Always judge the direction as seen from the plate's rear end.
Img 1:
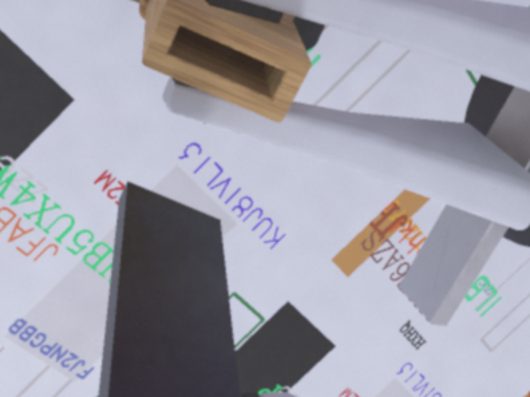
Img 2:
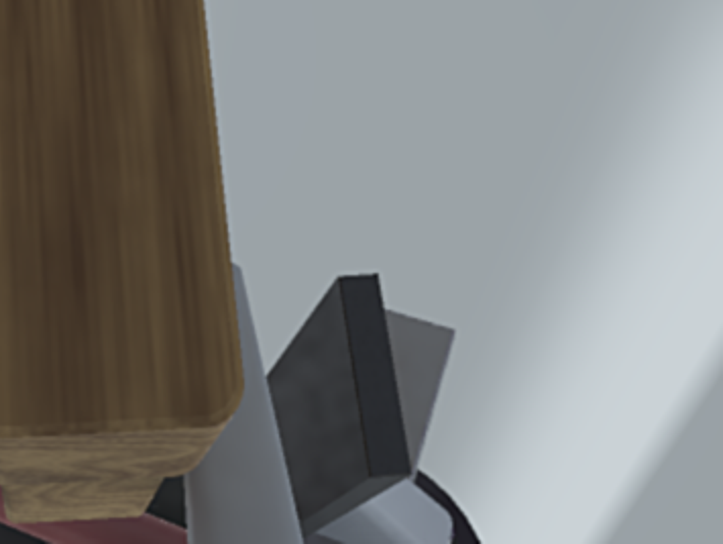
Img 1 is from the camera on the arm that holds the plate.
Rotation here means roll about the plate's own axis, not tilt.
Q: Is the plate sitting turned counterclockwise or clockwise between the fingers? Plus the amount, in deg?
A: clockwise, 26°

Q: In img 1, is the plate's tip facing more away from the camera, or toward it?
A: away
